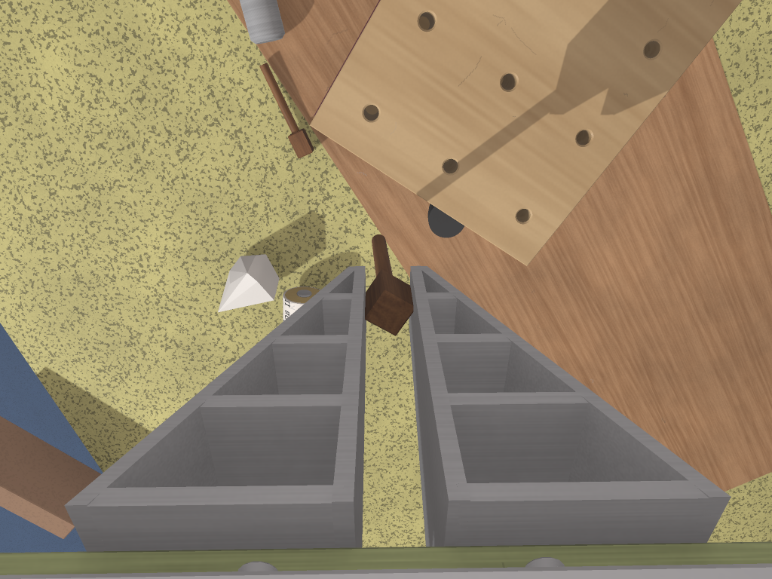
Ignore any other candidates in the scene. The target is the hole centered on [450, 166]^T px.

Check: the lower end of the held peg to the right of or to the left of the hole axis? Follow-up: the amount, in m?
0.0235 m left

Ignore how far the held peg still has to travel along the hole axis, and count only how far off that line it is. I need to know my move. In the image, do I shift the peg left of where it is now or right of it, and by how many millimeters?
Right of it, 23.5 mm

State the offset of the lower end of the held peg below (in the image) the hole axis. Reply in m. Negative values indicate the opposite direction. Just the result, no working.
0.0216

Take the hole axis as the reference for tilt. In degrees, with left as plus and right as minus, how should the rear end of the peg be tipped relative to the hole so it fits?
+3°

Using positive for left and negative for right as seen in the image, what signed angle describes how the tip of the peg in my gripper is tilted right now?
3°

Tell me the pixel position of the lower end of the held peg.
(378, 240)

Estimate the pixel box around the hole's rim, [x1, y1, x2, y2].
[443, 159, 458, 173]

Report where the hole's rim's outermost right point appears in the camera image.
(458, 166)

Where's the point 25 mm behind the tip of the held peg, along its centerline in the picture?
(383, 271)

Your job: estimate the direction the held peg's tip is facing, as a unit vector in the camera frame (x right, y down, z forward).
[-0.07, -0.42, 0.91]

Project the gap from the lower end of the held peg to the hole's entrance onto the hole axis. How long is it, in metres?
Unclear from nearly end-on: about 0.0060 to 0.0250 m. A look from the side would settle it.

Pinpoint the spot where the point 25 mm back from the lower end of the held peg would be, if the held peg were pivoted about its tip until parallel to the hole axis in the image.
(378, 269)

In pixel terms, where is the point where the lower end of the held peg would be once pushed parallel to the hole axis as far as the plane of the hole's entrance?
(378, 230)
